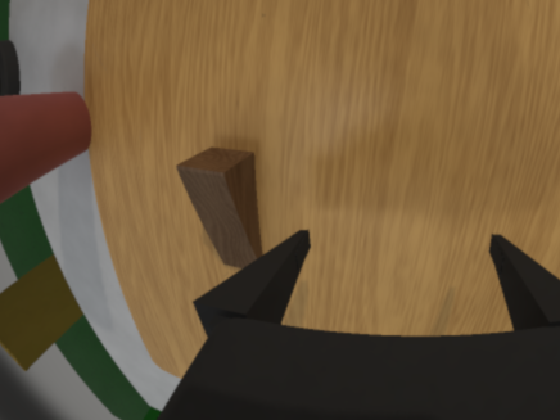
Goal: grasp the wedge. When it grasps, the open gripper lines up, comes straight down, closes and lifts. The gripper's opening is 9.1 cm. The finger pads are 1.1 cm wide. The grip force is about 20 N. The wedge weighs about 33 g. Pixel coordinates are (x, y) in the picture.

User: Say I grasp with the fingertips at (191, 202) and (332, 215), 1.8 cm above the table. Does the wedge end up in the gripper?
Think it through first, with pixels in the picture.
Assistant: Way in: clear.
The fingers overlap it by 1.1 cm from their tips.
Width at the pads: 3.0 cm
Once gripped, the pads press on it head-on.
Weight: about 33 g
Center of mass: (226, 204), 0.1 cm horizontally from the middle of where it's gripped
The pads can hold that.
Answer: Yes
